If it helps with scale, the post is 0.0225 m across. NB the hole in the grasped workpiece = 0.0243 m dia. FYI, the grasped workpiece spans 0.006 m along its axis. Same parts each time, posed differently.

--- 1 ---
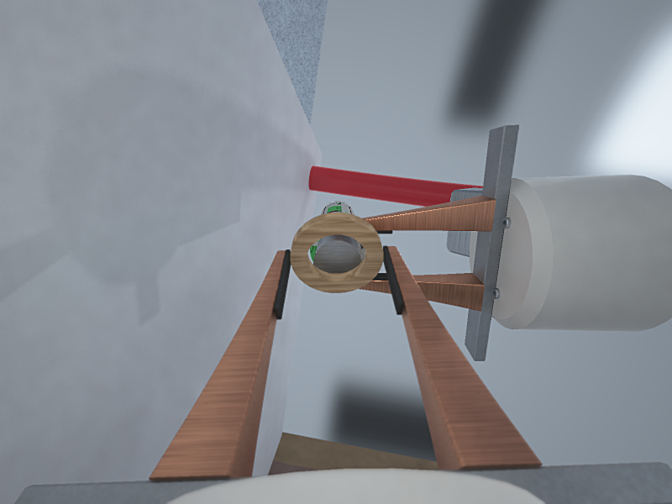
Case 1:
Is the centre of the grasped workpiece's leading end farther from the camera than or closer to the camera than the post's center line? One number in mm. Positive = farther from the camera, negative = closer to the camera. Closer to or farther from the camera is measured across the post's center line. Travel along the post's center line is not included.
-9.2
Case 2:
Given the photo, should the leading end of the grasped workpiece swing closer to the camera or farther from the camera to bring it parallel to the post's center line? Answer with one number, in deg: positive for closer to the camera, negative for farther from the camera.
-20
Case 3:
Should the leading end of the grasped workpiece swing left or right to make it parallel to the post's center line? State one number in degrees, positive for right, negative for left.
2
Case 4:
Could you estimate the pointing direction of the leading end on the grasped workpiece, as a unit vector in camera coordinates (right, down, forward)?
[-0.02, -0.60, 0.80]

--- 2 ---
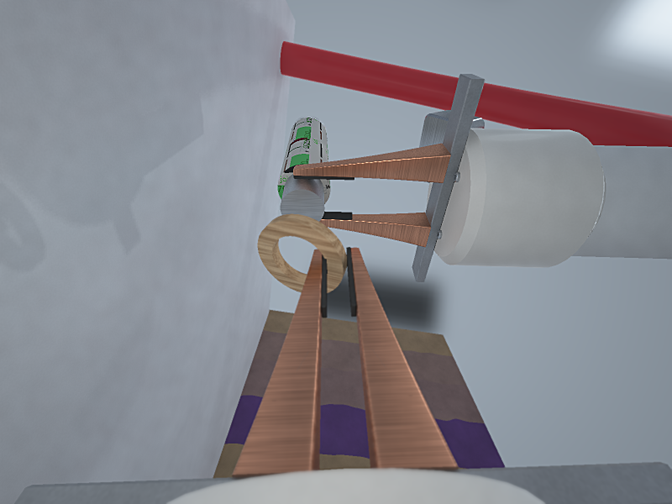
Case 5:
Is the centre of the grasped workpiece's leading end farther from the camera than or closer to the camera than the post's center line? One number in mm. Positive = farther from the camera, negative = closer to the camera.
0.6
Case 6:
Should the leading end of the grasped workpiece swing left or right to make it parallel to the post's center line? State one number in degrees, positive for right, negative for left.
-22
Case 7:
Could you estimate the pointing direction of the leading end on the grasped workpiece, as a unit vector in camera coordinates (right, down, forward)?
[0.33, -0.59, 0.74]

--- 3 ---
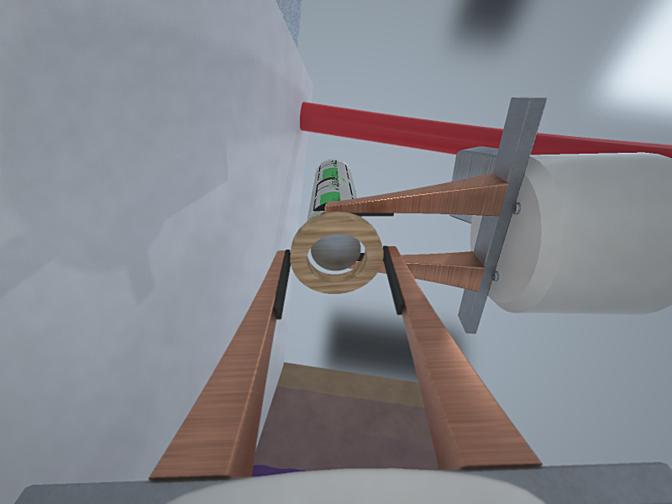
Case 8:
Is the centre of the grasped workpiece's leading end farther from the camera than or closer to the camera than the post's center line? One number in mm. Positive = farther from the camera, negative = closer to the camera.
-3.1
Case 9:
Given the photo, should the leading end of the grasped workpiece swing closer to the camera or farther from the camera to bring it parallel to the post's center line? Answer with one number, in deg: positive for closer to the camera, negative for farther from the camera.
-5
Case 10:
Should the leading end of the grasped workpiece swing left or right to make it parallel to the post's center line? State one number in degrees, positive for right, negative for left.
3
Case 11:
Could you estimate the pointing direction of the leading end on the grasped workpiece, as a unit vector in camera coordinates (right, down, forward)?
[-0.08, -0.57, 0.82]

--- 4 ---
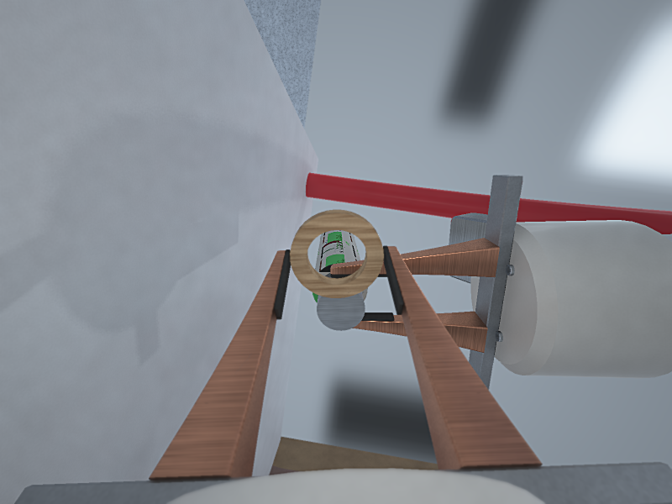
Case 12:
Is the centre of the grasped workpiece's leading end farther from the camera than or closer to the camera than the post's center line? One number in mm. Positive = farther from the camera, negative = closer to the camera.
-28.8
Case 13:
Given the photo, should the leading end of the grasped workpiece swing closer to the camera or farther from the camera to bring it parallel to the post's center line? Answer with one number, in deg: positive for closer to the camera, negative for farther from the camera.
-6
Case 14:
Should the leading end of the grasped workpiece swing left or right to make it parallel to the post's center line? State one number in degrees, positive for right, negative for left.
0
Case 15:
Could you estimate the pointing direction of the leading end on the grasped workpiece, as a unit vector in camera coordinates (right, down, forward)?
[-0.02, -0.41, 0.91]

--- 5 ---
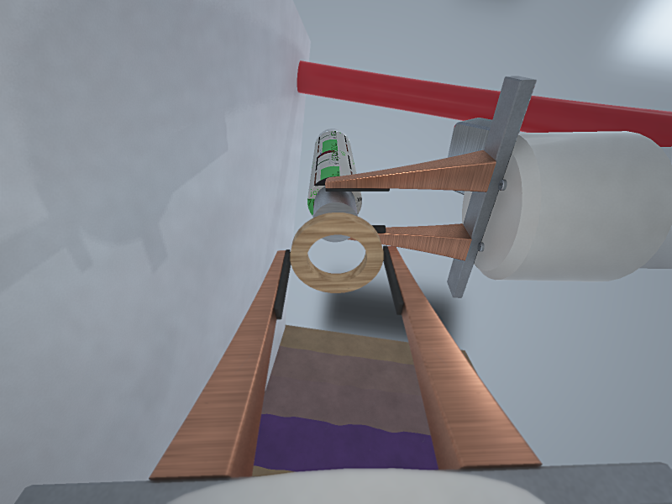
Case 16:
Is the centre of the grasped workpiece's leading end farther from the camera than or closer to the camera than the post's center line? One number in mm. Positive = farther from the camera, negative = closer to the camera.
0.0
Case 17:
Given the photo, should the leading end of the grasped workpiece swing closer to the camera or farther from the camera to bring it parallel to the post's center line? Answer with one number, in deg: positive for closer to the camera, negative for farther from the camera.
0
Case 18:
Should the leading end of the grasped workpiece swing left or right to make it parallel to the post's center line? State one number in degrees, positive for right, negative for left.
0
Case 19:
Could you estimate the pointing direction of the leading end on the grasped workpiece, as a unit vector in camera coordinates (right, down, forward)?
[-0.02, -0.60, 0.80]

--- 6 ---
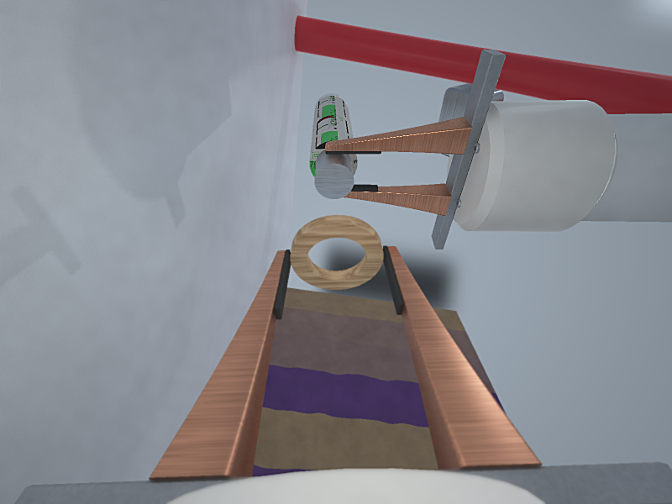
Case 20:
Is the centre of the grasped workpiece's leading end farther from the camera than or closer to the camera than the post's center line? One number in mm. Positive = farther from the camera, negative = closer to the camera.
0.3
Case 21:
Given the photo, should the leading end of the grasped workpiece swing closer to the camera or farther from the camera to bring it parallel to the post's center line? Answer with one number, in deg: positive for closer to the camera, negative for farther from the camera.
0
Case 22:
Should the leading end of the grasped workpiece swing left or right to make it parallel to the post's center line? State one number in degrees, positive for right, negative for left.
0
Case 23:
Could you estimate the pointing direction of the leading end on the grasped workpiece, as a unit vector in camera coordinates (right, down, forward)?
[-0.03, -0.69, 0.73]

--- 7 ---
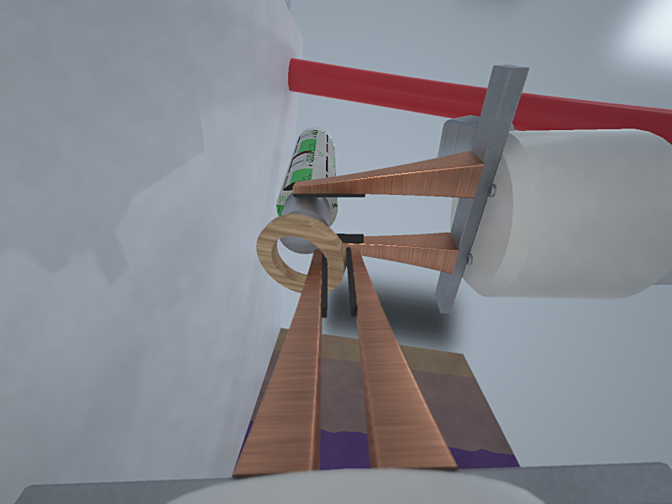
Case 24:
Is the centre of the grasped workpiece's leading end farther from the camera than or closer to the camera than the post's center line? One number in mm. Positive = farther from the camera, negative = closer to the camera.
4.9
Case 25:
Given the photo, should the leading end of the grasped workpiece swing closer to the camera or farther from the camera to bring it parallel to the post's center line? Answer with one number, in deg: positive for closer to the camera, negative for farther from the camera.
-4
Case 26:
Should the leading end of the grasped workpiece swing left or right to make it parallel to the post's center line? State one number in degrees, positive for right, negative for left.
-16
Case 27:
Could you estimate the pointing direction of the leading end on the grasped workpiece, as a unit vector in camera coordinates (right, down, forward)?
[0.27, -0.59, 0.76]

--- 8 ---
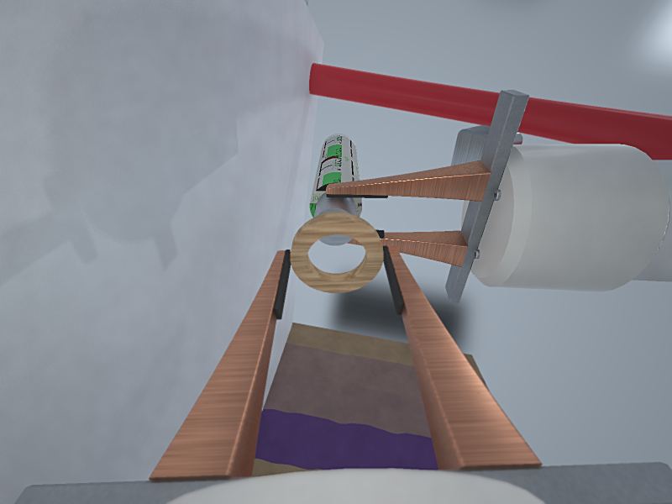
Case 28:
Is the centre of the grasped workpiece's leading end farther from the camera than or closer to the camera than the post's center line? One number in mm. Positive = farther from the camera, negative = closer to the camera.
-5.1
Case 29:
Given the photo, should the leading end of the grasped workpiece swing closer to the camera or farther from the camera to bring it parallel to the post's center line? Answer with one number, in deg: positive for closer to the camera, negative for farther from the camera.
0
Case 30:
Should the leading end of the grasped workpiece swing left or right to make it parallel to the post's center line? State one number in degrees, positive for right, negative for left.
3
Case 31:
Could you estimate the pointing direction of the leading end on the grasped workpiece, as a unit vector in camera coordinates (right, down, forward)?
[-0.02, -0.60, 0.80]
